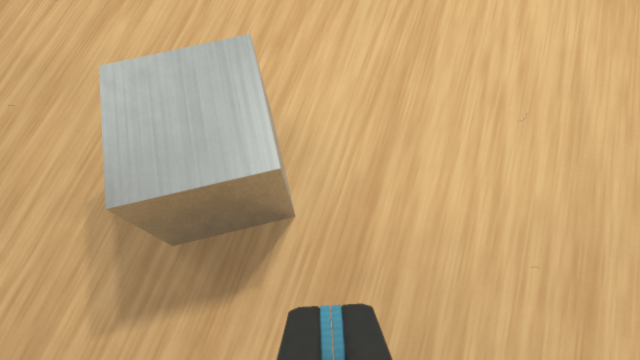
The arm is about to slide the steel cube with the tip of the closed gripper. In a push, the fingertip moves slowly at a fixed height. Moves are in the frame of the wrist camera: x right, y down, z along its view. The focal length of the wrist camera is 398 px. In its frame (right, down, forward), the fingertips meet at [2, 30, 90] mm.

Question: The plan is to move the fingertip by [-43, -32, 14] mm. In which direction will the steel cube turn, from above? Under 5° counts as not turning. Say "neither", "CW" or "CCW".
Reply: CW

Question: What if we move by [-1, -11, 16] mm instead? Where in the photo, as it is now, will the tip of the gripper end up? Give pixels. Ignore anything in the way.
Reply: [325, 248]
